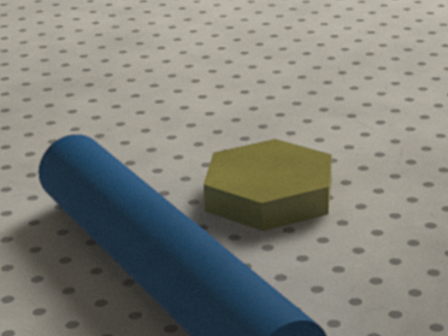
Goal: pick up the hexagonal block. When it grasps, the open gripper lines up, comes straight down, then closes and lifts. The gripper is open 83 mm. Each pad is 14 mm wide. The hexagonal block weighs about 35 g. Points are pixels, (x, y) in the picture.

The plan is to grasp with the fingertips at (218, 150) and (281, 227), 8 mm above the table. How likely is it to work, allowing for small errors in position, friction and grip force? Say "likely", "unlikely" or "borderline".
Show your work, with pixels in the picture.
Way in: clear.
The fingers overlap it by 7 mm from their tips.
Width at the pads: 56 mm
Once gripped, the pads press on it head-on.
Weight: about 35 g
Center of mass: (269, 182), 11 mm horizontally from the middle of where it's gripped
The pads can hold that.
Answer: likely
